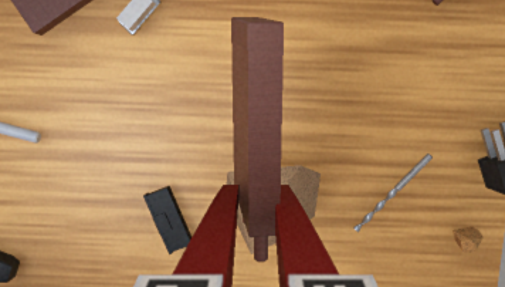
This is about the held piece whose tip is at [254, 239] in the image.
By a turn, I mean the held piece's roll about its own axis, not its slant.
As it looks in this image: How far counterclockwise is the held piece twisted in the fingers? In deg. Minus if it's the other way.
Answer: 9.1
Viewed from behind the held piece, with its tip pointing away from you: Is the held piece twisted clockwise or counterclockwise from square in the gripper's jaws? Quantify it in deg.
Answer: 9.1° counterclockwise
